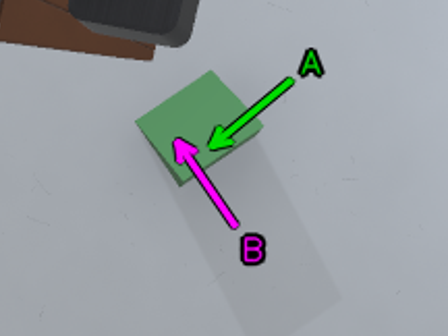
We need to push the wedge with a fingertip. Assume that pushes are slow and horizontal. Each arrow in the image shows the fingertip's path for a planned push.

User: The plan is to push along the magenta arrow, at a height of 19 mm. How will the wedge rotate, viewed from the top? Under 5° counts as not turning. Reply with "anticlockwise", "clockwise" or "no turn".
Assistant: clockwise
